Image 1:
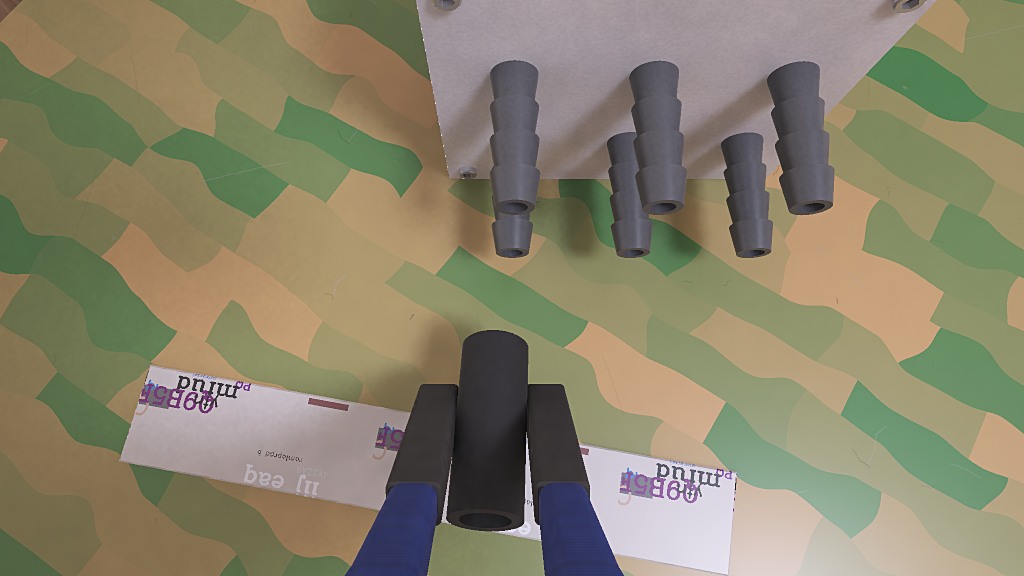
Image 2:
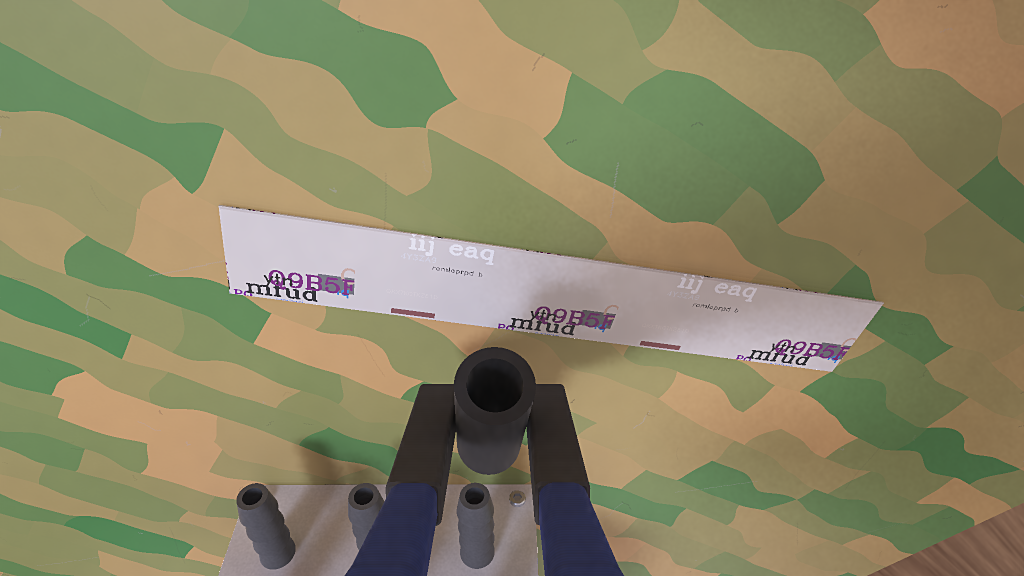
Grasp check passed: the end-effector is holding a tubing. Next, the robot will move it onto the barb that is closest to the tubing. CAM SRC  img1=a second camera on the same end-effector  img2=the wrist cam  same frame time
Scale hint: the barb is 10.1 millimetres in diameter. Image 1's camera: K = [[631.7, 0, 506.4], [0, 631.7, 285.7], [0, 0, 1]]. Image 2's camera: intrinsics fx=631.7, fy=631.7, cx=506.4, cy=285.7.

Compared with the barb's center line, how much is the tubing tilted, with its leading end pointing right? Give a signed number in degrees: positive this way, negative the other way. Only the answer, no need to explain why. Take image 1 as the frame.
+2.6

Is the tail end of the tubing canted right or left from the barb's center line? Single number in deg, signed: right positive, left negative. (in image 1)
-2.6

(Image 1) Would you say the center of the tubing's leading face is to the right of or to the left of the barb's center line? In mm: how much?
4 mm left

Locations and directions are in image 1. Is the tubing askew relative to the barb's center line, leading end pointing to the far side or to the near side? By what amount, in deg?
20.8° to the far side

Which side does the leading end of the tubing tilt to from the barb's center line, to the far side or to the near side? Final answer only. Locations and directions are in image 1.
Far side
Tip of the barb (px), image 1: (512, 253)
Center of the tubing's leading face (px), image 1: (495, 346)
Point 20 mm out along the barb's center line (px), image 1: (512, 335)
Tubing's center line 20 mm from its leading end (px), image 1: (490, 428)
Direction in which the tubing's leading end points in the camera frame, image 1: [0.04, -0.81, 0.58]
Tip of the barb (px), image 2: (474, 495)
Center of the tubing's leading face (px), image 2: (488, 442)
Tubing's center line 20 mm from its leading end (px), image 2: (491, 416)
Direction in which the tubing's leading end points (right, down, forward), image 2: [-0.05, 0.49, 0.87]
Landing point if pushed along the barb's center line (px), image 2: (489, 495)
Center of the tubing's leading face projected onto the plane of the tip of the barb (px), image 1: (495, 253)
